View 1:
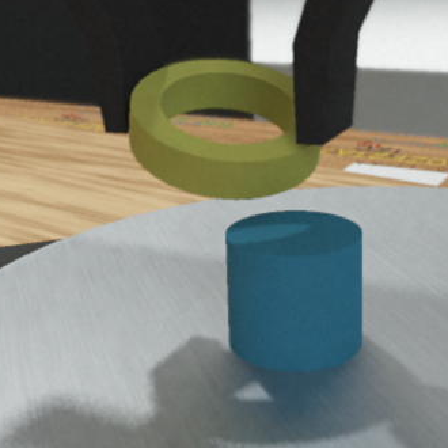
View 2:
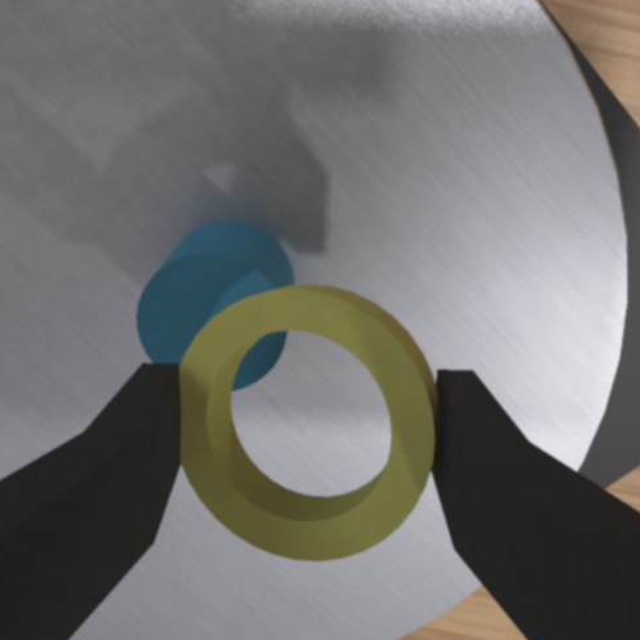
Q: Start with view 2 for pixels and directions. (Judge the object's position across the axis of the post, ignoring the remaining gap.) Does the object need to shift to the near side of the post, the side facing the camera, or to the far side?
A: near
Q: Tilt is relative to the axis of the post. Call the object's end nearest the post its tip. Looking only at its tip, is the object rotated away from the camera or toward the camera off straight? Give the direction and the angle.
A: Away from the camera, 11.1°
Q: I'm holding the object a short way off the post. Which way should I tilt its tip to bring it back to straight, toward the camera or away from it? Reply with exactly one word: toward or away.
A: toward
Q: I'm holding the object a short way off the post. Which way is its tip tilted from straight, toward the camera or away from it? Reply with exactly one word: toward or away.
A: away
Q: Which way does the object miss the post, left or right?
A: right
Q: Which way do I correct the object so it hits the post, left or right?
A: left
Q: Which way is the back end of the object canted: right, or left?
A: It's canted left.
